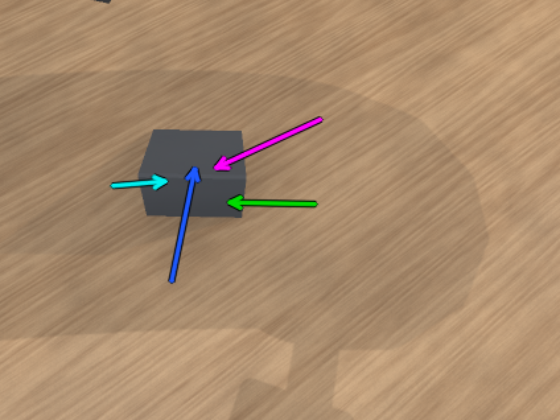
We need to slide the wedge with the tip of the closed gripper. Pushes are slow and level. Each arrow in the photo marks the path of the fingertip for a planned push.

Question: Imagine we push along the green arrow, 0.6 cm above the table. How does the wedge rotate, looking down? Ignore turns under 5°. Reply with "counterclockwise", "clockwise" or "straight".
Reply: clockwise
